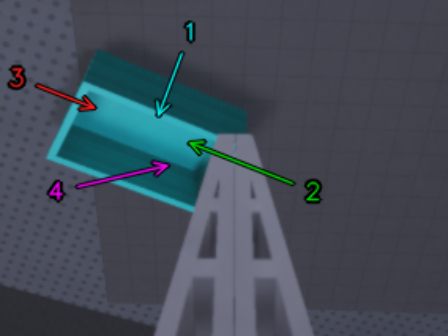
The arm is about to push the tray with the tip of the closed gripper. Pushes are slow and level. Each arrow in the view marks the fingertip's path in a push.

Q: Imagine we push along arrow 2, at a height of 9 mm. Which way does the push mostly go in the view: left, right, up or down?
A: left

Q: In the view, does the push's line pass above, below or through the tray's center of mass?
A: Through it

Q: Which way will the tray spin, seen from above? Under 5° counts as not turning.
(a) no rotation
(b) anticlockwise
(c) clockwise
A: a
